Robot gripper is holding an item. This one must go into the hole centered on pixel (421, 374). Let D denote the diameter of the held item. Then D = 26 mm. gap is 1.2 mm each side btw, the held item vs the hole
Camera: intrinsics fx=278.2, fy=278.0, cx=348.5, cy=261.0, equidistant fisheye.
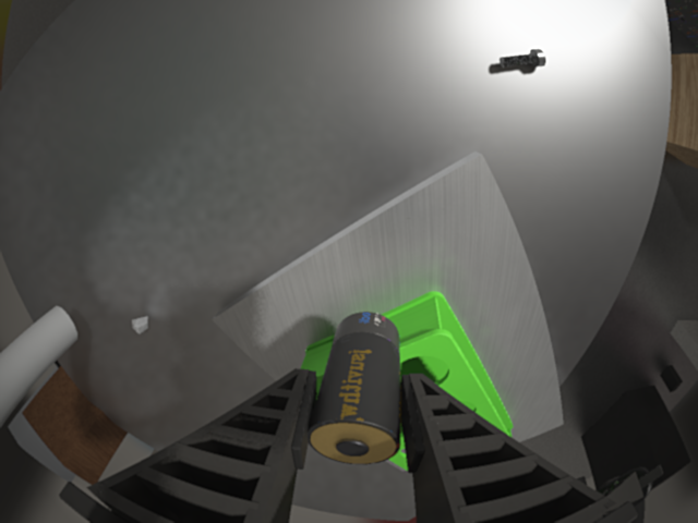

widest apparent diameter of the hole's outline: 55 px
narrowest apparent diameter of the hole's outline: 34 px
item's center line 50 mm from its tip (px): (352, 446)
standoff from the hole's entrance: 9.6 mm
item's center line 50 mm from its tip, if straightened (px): (347, 452)
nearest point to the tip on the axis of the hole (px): (422, 389)
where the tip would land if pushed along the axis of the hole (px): (369, 322)

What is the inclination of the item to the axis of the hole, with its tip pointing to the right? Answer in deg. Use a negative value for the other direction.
-2

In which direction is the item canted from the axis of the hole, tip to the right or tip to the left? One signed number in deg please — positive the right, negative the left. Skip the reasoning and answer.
-2

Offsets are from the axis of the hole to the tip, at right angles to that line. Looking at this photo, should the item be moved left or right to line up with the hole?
It should be moved right.

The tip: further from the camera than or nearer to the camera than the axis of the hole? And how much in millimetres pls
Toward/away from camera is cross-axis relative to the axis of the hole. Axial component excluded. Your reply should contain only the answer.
nearer, 35.0 mm

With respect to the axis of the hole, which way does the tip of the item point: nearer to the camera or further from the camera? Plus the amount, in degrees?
further, 6°

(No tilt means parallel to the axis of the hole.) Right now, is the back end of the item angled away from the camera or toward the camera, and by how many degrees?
Toward the camera, 6 degrees
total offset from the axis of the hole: 43.1 mm
